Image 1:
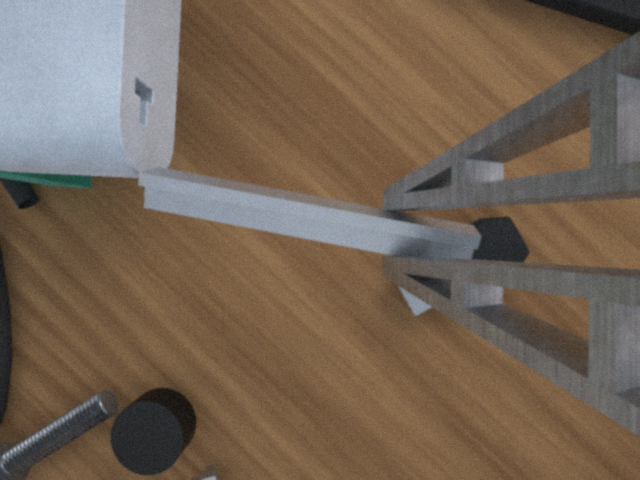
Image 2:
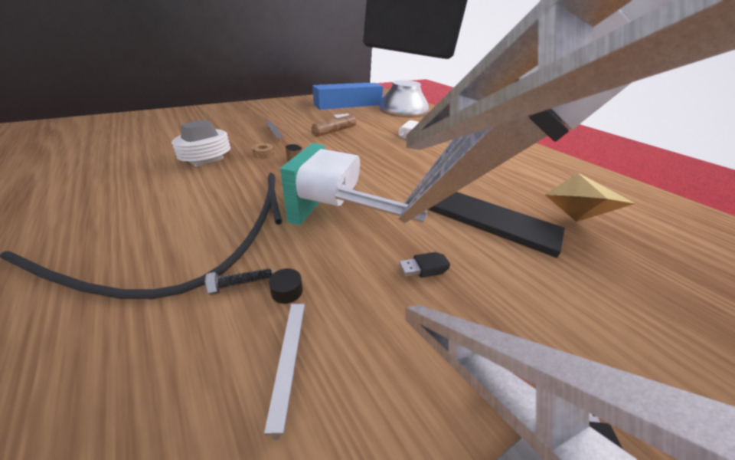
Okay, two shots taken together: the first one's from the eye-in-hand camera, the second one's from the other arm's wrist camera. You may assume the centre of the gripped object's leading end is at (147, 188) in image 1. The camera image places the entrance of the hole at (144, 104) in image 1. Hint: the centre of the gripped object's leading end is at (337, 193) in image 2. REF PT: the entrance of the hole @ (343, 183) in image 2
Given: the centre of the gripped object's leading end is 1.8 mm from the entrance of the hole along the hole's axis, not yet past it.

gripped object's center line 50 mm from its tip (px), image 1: (386, 233)
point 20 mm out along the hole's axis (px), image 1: (238, 108)
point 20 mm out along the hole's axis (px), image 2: (367, 188)
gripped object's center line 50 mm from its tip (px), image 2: (401, 211)
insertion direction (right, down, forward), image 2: [-0.96, -0.22, 0.20]
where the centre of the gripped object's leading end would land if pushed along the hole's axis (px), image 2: (335, 193)
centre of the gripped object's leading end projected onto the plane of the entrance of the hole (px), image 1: (139, 187)

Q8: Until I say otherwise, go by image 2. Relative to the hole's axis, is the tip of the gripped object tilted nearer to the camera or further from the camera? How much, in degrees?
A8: further, 7°

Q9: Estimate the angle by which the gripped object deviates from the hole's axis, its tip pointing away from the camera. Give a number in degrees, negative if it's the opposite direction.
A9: 7

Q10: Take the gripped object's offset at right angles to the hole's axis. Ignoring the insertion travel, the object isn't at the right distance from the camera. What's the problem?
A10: It's too close to the camera.

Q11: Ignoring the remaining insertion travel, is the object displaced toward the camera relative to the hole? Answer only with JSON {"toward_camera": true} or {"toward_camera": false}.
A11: {"toward_camera": true}

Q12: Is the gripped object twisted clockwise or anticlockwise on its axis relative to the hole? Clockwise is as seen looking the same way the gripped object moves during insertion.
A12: anticlockwise
